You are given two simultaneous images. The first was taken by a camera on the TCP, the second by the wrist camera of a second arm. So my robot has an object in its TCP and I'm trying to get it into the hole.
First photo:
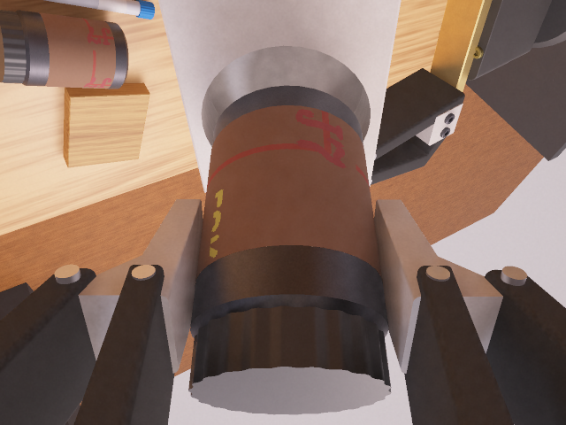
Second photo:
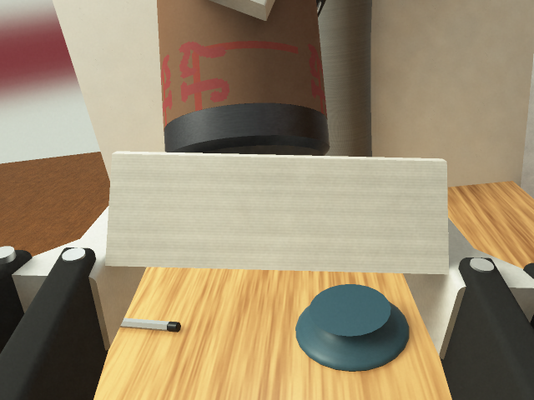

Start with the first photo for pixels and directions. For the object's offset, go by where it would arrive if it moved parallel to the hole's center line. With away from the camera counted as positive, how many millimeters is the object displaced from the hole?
3.8 mm
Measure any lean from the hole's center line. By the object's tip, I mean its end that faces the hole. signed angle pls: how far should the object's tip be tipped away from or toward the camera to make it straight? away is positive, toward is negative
+6°
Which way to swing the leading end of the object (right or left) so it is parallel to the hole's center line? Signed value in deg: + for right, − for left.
0
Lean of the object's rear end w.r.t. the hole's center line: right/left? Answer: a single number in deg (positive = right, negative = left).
0
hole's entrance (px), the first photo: (285, 123)
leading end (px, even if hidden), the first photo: (287, 139)
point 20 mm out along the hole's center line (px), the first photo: (286, 166)
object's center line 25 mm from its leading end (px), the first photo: (288, 202)
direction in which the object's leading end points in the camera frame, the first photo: [0.00, -0.82, 0.57]
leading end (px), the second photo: (248, 163)
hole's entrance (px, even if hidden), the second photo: (261, 175)
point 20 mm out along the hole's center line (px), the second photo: (263, 109)
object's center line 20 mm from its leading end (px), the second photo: (244, 97)
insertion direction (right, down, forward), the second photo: [-0.02, 0.99, -0.10]
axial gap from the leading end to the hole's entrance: 0.36 cm
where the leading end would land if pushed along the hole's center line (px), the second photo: (248, 175)
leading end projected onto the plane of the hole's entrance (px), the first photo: (287, 132)
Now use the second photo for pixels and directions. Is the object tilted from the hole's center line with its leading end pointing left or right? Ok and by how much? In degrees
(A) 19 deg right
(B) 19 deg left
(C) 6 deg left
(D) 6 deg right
D
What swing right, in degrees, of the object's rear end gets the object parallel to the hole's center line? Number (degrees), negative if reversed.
6
